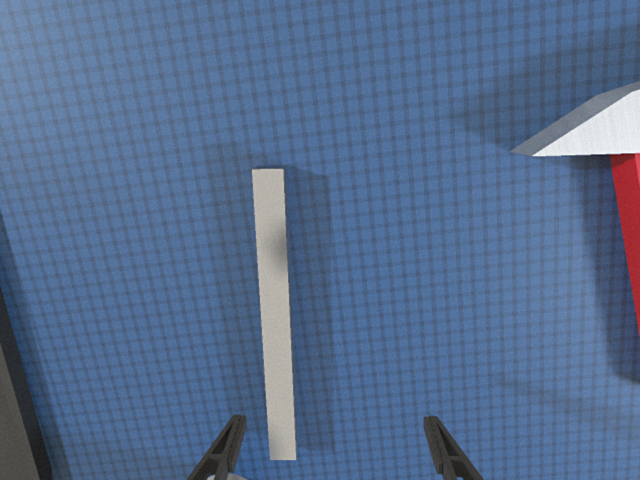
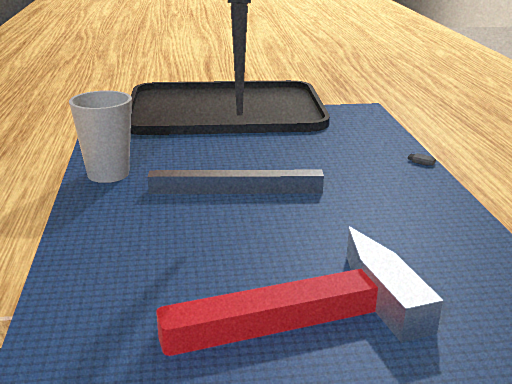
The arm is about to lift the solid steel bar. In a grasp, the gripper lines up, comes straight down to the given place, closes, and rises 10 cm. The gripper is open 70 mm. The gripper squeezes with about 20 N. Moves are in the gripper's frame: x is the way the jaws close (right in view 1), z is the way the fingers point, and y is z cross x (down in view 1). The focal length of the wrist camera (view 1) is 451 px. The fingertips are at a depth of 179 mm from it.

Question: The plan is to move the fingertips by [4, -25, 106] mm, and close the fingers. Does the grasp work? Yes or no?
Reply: No

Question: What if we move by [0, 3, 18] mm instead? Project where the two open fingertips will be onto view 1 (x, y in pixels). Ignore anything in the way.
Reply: [254, 399] and [415, 400]

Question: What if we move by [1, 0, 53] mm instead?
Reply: [267, 353] and [405, 353]
